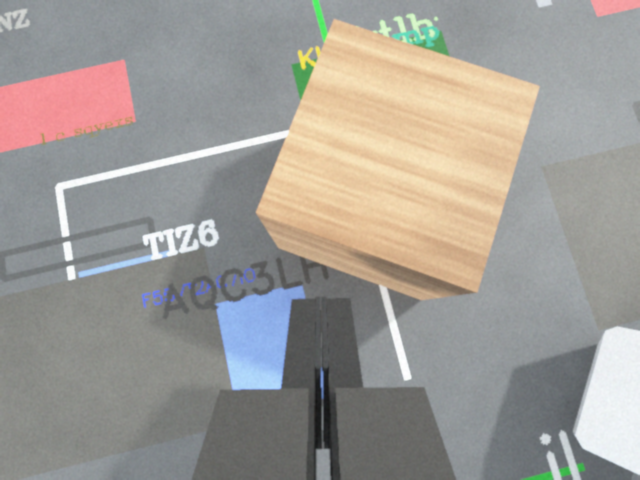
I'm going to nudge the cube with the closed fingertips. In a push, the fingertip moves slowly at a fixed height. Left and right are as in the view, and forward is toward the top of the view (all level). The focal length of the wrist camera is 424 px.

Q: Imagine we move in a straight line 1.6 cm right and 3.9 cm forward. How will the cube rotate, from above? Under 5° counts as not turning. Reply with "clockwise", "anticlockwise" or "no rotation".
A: no rotation

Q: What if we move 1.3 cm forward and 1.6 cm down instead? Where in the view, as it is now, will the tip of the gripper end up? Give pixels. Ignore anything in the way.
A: [321, 287]

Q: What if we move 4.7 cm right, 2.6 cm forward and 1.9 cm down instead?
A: [459, 250]

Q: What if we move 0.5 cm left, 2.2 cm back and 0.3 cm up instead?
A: [302, 417]

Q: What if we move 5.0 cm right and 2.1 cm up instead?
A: [530, 333]
